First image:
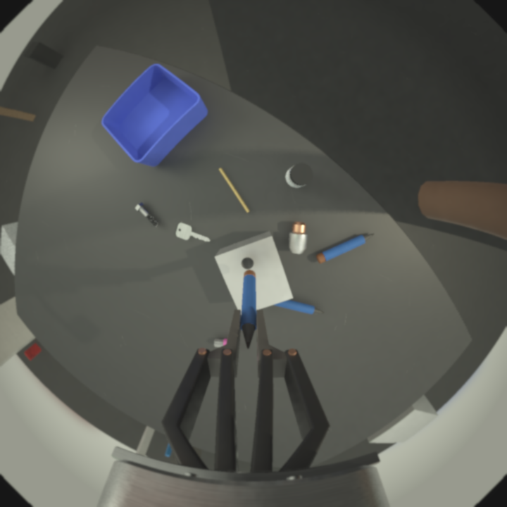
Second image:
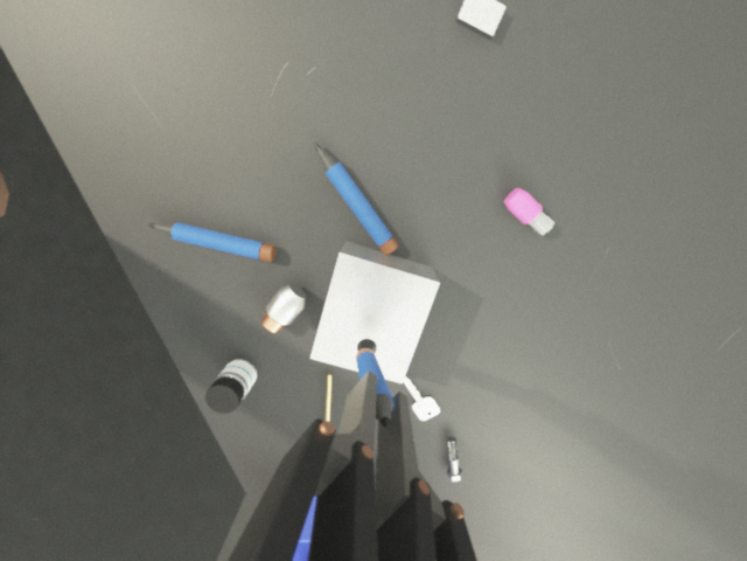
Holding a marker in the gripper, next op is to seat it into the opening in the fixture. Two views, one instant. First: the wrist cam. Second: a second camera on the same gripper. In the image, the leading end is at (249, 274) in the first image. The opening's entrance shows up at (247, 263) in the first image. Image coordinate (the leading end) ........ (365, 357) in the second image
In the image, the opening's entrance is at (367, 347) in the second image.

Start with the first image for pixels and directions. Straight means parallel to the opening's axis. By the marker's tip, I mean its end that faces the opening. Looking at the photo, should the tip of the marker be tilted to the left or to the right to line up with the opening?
To the right.
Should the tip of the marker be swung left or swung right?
It should be swung right.
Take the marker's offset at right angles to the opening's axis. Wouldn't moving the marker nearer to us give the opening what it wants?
Yes
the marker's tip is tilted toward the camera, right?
yes
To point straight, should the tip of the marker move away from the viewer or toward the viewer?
away
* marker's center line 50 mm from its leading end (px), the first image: (248, 307)
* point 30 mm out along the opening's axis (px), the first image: (246, 271)
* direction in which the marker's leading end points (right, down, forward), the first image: [0.00, -0.50, 0.87]
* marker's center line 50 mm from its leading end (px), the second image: (374, 385)
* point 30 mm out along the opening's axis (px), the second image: (364, 370)
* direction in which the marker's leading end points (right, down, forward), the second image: [-0.15, -0.09, 0.99]
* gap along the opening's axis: 23.8 mm
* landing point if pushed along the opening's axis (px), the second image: (367, 340)
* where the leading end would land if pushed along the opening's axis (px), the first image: (250, 267)
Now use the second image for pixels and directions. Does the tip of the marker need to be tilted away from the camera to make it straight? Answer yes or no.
no
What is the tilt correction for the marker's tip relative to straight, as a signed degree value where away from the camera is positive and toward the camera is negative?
-14°
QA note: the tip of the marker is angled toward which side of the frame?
Left
